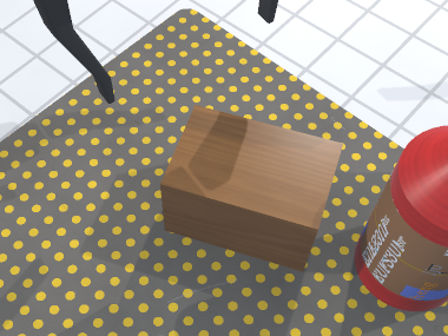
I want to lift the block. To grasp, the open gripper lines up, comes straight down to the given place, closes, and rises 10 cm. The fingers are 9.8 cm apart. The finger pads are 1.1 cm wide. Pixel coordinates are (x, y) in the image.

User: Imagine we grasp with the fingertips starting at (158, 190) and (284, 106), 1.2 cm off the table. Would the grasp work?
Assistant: No
